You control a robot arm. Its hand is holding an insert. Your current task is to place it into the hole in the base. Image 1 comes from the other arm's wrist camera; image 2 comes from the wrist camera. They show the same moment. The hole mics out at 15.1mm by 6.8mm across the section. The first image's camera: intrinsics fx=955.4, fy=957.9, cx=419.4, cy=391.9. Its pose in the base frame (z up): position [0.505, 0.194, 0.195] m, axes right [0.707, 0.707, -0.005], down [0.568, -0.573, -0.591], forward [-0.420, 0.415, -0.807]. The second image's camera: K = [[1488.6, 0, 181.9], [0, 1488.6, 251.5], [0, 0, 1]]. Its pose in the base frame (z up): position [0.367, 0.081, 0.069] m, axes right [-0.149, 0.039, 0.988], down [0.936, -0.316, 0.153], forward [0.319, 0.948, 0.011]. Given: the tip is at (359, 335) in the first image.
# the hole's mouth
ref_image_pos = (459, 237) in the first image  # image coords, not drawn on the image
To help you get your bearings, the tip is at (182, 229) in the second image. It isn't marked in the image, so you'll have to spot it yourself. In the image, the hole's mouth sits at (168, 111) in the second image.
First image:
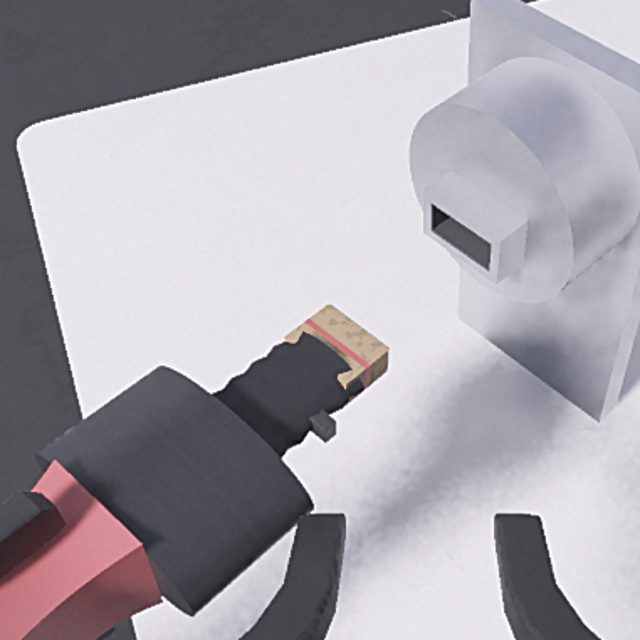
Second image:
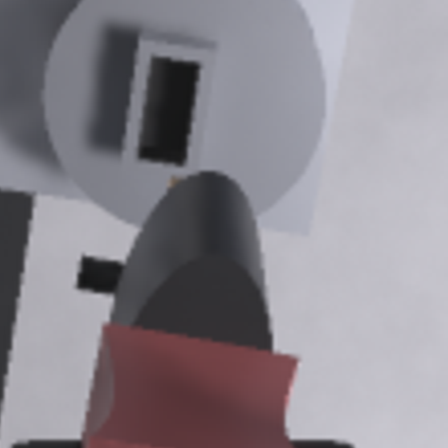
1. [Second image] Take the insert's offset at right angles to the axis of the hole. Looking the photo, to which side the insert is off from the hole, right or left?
Right
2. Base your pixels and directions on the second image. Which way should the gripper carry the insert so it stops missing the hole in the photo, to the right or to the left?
It should carry it to the left.
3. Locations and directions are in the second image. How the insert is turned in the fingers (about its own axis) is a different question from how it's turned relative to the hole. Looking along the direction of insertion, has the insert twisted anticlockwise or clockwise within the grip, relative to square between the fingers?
clockwise
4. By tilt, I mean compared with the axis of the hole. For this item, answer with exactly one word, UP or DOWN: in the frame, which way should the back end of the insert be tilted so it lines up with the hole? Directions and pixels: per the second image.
UP
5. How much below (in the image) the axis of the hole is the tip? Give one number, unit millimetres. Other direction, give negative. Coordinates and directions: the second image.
7.7
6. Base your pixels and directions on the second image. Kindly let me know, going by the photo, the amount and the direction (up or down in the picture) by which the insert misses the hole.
Down, 7.7 mm
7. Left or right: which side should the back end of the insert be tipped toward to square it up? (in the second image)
Left
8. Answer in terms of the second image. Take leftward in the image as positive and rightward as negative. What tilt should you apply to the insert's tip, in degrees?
-2.2°
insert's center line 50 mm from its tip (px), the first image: (118, 527)
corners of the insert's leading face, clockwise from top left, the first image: (331, 304), (389, 347), (388, 367), (331, 325)
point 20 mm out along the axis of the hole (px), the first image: (383, 293)
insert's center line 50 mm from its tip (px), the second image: (182, 422)
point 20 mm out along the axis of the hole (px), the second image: (160, 146)
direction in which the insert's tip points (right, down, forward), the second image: [0.00, -0.38, 0.93]
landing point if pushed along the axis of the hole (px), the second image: (191, 163)
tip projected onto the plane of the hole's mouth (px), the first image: (488, 239)
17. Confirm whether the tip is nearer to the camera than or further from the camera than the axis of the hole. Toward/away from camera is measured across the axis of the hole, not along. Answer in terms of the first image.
nearer
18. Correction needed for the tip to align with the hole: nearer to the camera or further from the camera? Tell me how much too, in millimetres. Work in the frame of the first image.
further, 7.6 mm
